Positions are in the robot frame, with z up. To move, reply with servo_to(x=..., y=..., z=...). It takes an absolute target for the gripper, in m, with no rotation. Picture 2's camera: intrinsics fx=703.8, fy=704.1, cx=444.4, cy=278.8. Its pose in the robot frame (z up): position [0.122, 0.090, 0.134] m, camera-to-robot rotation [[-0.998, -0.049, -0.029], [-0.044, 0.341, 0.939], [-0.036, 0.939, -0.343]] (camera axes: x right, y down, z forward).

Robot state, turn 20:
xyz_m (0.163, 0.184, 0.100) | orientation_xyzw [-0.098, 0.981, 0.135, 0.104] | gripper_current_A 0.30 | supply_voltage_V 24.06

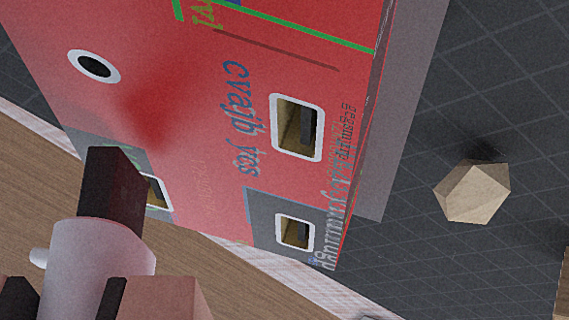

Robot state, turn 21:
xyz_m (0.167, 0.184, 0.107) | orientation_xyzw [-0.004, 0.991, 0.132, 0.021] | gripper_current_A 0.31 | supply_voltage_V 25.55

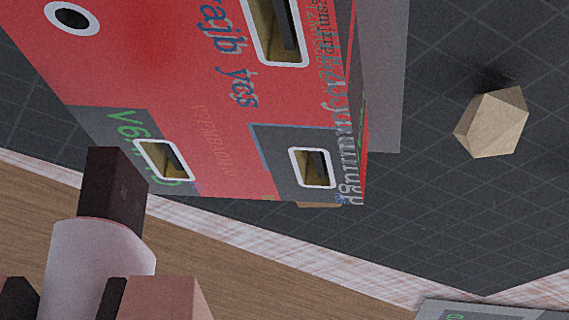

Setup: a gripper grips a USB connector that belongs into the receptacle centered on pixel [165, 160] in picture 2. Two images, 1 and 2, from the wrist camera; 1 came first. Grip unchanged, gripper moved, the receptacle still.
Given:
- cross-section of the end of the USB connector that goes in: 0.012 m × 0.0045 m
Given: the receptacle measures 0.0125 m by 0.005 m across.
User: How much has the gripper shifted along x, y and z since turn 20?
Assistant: (0.004, 0.000, 0.007)
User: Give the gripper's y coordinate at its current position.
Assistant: 0.184 m
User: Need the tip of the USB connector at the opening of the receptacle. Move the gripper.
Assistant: servo_to(x=0.167, y=0.199, z=0.098)
